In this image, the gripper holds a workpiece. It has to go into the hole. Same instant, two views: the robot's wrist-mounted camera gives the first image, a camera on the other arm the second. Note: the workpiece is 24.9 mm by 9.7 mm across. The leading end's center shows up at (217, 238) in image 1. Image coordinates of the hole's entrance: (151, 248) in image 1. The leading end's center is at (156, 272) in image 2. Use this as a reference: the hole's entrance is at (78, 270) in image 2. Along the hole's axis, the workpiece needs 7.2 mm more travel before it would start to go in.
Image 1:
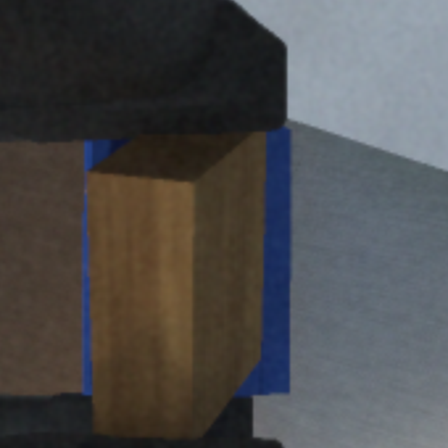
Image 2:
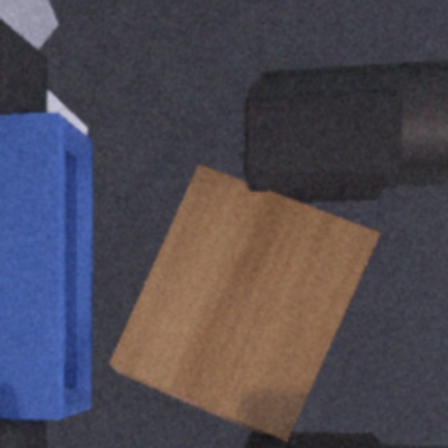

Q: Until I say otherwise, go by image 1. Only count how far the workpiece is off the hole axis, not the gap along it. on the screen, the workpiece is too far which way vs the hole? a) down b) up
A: b
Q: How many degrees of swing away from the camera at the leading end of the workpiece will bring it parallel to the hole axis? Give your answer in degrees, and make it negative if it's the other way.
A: -6
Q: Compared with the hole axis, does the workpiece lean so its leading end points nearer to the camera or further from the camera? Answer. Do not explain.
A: Further
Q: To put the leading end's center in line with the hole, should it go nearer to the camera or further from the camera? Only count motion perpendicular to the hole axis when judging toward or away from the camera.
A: Further
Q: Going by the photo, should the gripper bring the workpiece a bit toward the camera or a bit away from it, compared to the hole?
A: A bit away from the camera, 10.2 mm.
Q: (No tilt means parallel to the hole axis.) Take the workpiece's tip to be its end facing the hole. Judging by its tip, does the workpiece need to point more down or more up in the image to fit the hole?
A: down
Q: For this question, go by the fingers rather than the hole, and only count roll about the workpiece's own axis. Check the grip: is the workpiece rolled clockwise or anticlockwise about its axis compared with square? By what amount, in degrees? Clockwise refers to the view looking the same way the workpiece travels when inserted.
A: Clockwise, 8 degrees
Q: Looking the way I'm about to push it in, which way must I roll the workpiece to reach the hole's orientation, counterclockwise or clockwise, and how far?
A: Counterclockwise, 8°.
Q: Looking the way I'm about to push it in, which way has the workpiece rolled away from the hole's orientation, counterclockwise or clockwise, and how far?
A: Clockwise, 8°.
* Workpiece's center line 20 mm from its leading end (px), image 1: (146, 309)
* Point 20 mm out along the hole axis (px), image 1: (67, 233)
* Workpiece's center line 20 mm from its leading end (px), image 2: (319, 338)
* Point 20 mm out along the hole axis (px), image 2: (264, 267)
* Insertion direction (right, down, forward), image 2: [-0.96, -0.01, 0.29]
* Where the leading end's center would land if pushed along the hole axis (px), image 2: (96, 272)
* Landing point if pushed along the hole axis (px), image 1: (242, 244)
